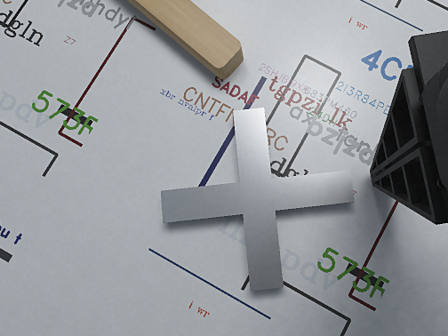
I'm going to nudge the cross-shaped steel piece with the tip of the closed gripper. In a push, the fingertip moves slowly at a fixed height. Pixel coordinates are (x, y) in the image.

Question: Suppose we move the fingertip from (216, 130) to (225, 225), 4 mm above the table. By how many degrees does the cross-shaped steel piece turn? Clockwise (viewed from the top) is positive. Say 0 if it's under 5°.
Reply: -27
